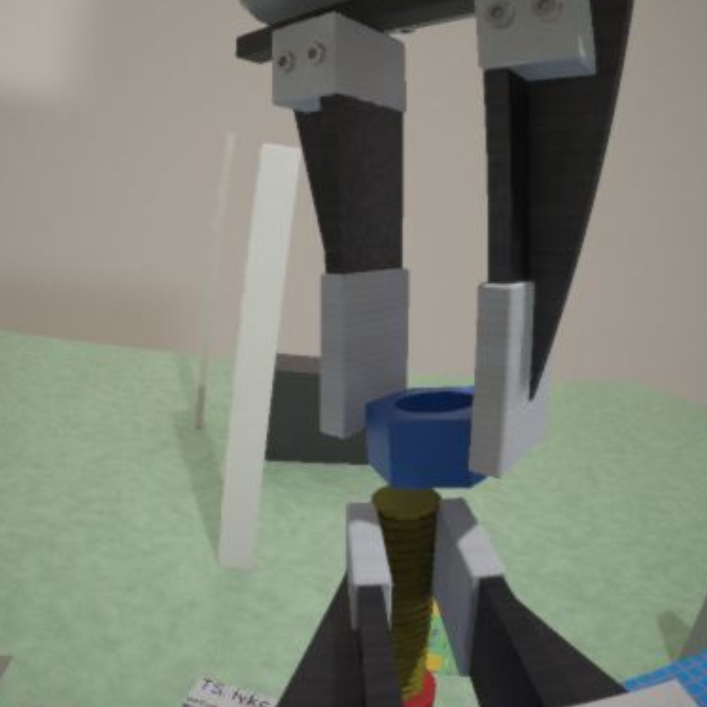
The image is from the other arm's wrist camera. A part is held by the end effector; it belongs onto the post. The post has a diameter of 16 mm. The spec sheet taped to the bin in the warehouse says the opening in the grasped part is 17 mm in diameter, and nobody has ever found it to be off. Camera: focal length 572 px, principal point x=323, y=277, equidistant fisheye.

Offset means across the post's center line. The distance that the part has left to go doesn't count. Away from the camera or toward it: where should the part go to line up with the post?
Away from it
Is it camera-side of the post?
Yes.
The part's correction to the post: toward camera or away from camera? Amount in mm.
Away from camera, 2.9 mm.
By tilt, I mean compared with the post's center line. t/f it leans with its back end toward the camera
false
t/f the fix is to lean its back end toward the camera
true
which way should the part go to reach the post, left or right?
left
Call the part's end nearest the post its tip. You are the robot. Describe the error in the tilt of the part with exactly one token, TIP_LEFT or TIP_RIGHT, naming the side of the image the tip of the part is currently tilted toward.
TIP_RIGHT
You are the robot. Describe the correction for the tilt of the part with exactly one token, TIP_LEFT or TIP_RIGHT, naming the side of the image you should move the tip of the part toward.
TIP_LEFT
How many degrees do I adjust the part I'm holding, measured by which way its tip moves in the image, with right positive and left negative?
-5°
